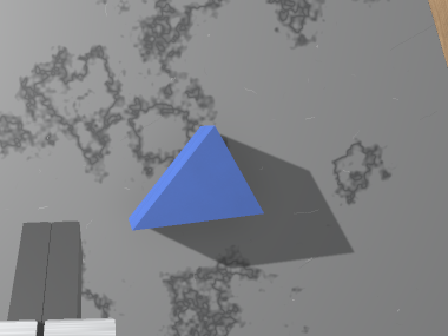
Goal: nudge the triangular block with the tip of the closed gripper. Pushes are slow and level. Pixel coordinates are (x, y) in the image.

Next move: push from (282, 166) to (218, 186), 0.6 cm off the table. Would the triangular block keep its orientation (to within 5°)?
No
